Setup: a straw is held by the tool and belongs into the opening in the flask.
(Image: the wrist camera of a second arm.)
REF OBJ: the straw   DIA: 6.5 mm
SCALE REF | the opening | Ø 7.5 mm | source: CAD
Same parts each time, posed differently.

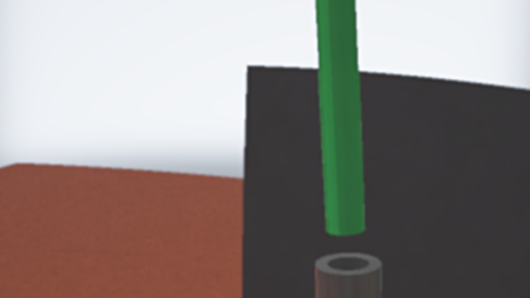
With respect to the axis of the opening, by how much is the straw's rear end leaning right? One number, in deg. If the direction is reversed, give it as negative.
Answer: -2
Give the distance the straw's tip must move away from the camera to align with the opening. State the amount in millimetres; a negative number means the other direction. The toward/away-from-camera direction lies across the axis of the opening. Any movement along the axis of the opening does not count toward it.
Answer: 2.1
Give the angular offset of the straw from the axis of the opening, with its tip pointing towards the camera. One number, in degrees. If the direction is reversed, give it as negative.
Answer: -1
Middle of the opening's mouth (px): (348, 263)

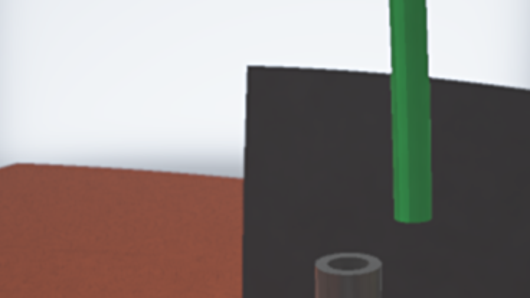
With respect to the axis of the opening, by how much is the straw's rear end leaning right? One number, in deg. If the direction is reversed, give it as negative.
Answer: -2
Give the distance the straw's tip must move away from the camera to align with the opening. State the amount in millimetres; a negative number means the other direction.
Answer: -3.7
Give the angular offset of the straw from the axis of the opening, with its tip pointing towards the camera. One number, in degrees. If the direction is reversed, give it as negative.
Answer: 2
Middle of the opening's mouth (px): (348, 263)

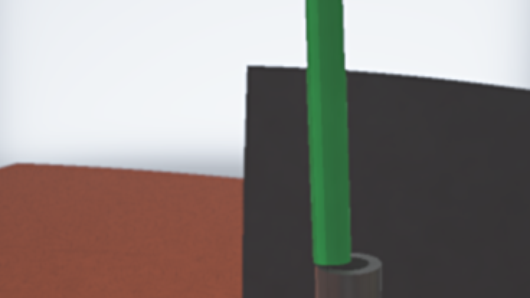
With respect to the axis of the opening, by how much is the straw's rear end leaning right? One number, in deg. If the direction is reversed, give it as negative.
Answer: -1
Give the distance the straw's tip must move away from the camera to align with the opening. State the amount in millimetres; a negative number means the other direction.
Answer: 0.5
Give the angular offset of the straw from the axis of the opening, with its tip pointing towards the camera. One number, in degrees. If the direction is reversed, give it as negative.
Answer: 6
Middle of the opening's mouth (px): (348, 263)

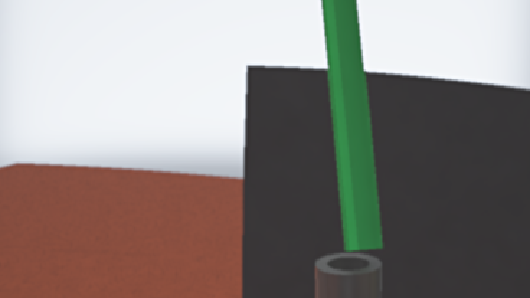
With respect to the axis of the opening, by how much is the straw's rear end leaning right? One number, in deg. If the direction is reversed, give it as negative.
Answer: -5
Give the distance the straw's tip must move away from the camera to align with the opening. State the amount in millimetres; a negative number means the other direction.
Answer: 0.2
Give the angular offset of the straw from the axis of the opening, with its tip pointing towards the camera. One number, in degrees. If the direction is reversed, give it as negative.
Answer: 18
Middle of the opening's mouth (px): (348, 263)

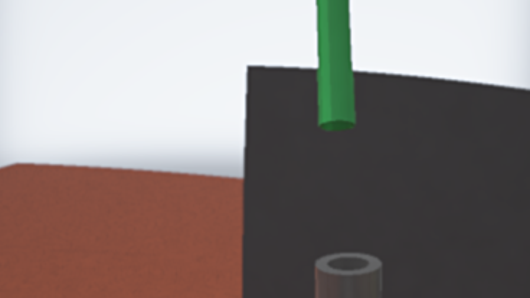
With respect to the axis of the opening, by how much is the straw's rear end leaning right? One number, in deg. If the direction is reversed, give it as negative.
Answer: -1
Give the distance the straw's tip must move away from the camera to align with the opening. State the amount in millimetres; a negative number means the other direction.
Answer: -10.8
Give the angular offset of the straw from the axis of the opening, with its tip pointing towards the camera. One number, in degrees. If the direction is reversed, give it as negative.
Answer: 24
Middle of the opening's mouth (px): (348, 263)

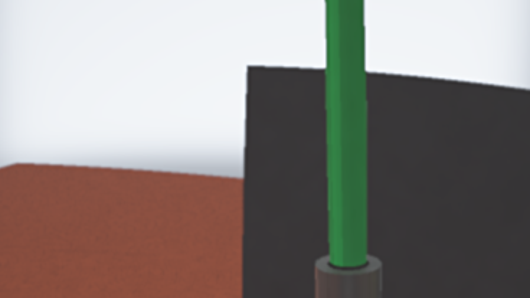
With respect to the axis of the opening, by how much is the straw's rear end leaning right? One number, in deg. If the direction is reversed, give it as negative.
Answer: 0
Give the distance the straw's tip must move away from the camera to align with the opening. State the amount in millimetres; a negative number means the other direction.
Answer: 0.0
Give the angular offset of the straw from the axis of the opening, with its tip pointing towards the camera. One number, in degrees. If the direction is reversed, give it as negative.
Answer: 0
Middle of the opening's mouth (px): (348, 263)

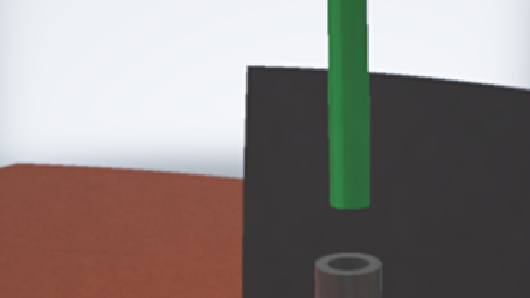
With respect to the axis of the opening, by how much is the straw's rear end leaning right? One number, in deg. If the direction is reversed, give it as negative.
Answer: 0
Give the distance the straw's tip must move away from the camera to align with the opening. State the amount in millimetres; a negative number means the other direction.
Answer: 1.9
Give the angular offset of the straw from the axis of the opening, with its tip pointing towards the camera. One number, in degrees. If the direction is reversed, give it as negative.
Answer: 0
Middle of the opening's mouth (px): (348, 263)
